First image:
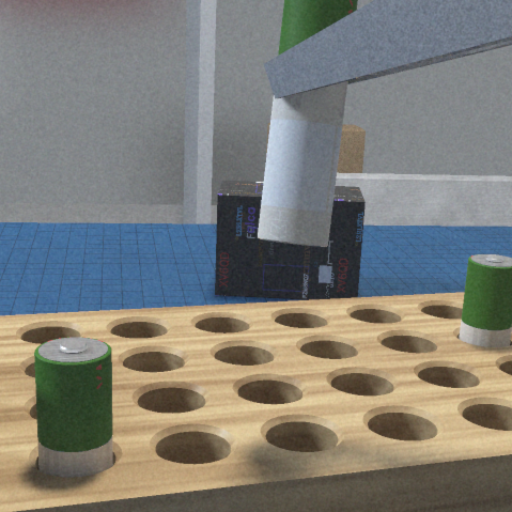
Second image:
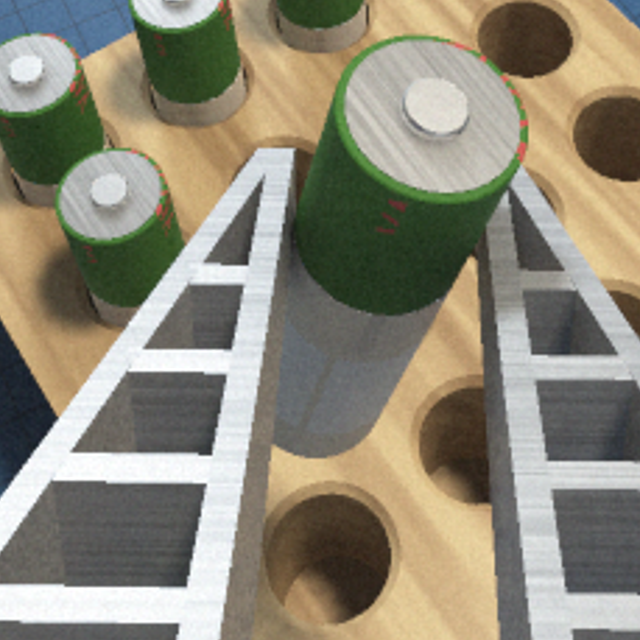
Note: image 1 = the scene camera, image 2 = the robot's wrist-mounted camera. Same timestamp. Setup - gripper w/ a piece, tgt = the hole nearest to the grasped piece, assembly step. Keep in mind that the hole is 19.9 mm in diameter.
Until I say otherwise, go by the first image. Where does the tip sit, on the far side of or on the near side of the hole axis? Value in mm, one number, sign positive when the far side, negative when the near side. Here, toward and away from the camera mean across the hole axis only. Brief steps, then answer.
The first image: tip at (292, 242), hole at (302, 432)
The second image: tip at (313, 388), hole at (328, 554)
Let g be the gap along the axis, d the offset away from the first image's camera, and s the offset to the right in the first image
s ≈ -5.5 mm
In the first image it looks 48.0 mm out along the axis: 0.9 g + 0.44 d + 0.01 s = 48.0
In the second image it looks 2.0 mm across the axis (right is positive): 1.0 d + 0.07 s = 2.0
Solving: g = 52.2 mm, d = 2.4 mm
Answer: 2.4
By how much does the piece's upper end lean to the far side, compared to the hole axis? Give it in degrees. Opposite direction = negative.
13
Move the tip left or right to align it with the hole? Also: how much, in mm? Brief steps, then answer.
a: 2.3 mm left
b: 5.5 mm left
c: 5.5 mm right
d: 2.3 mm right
Tip at (292, 242), hole at (302, 432)
Gap along the axis ≈ 52.4 mm
Pushed straight in, it lands at (282, 427)
Its miss has a component of 20.2 px left
Scale that way ≈ 3.65 px/mm
Offset = 20.2 / 3.65 = 5.5 mm
Answer: c
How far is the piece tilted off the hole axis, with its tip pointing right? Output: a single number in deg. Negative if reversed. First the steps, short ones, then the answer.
Tip at (292, 242)
50 mm back along its center line: (315, 45)
If it were straight, that would be at (303, 41)
The difference has a component of 12.3 px right
At about 4.06 px/mm, that's 12.3 / 4.06 = 3.0 mm
Its upper end leans asin(3.0 / 50) = 3° that way, so its tip points left
Answer: -3
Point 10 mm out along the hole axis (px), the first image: (304, 398)
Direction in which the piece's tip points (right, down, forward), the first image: [-0.12, 0.99, 0.10]
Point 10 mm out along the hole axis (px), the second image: (324, 535)
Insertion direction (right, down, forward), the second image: [0.00, 0.62, 0.78]
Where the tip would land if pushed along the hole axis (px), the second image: (333, 515)
